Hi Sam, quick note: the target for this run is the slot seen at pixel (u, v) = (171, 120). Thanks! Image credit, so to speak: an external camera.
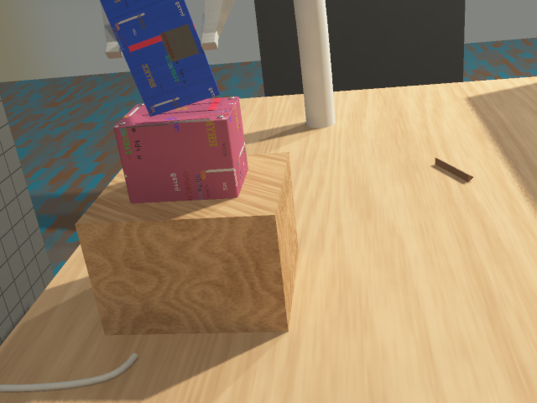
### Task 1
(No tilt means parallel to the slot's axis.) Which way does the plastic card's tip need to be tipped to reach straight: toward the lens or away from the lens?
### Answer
Away from the lens, by 4°.
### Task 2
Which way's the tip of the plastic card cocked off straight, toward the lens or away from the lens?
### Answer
Toward
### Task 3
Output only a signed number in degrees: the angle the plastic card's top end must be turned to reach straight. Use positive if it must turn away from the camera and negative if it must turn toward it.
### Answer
-4
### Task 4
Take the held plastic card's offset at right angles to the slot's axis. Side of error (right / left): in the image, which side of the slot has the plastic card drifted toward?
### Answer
Right
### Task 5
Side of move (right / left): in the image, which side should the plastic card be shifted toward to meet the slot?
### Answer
Left
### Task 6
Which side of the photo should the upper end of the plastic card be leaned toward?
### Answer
The right.
